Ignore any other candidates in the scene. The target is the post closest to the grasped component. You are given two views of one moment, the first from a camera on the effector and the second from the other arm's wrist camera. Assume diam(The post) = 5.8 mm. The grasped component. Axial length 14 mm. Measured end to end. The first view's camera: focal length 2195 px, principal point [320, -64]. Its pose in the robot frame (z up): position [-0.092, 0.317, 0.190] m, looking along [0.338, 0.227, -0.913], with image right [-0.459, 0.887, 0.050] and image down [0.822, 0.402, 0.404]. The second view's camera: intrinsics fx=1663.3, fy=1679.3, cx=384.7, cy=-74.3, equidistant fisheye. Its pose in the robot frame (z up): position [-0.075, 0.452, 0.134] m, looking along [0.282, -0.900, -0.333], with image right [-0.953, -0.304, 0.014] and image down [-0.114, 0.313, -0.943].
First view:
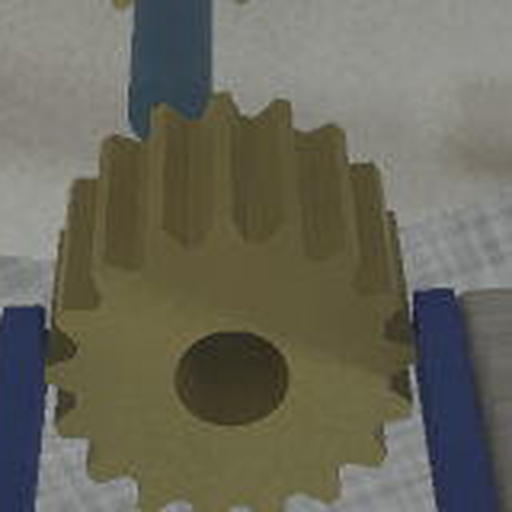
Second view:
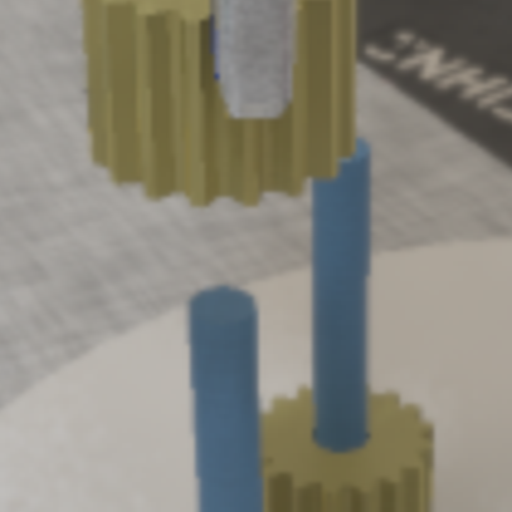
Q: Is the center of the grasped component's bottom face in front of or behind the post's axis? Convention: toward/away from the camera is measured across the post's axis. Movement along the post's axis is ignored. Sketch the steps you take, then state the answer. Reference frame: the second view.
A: The second view: leading end at [222, 142], post at [222, 304]
The first view: leading end at [228, 241], post at [170, 112]
Let g be the gap along the axis, d the offset away from the second view's camera, and s the offset to the right in the second view
s ≈ 0.5 mm
In the second view it looks 12.1 mm out along the axis: 0.84 g + 0.53 d = 12.1
In the first view it looks 3.7 mm across the axis (right is positive): -1.0 d + 0.01 s = 3.7
Solving: g = 16.7 mm, d = -3.7 mm
Answer: In front
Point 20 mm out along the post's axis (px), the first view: [166, 276]
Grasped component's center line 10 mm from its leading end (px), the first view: [231, 336]
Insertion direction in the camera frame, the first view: [-0.05, -0.40, 0.91]
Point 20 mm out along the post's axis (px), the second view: [214, 82]
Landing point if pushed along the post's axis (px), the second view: [228, 329]
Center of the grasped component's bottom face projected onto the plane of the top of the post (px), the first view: [225, 108]
